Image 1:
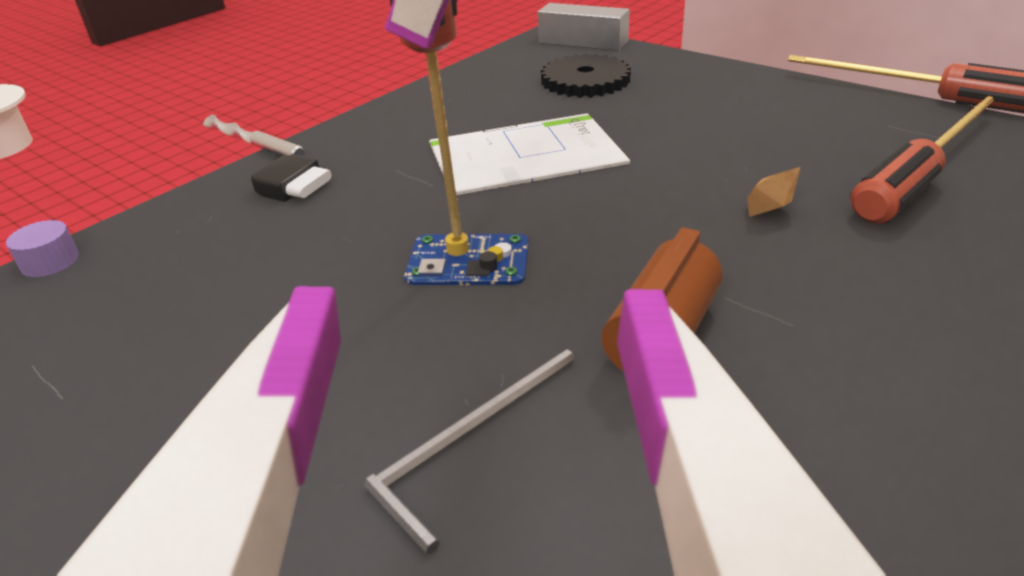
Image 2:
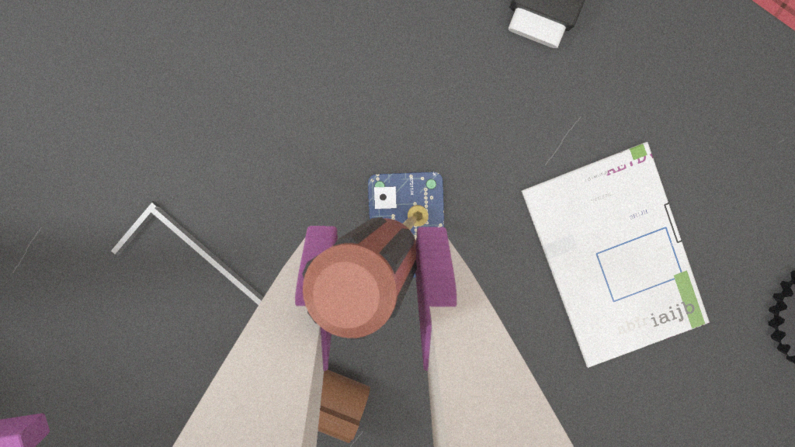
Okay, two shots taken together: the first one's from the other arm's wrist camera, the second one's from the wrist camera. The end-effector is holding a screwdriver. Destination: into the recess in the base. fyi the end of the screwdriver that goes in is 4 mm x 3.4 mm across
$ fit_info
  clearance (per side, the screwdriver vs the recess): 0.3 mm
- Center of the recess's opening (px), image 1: (456, 238)

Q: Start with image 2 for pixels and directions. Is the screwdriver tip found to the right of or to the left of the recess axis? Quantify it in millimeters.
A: Left, 2.4 mm

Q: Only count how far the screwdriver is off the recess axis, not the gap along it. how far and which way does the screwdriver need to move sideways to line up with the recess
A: 2.4 mm right
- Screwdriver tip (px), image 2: (412, 219)
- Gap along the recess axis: 3.2 mm
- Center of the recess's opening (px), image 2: (418, 216)
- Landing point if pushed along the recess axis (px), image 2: (412, 218)
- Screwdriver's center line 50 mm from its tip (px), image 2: (399, 234)
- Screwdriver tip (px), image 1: (457, 234)
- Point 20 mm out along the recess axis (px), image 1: (451, 196)
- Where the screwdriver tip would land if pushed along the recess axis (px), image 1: (458, 241)
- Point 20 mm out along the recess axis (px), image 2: (419, 220)
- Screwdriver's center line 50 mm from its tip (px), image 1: (442, 129)
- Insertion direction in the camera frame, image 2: [0.01, -0.11, 0.99]
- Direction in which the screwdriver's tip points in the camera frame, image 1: [0.07, 0.73, 0.68]

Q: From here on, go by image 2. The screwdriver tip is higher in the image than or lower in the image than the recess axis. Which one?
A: Lower

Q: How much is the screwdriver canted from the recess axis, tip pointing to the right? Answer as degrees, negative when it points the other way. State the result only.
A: 6

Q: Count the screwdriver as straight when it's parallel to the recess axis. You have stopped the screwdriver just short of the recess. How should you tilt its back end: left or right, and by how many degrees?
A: Right, 6°
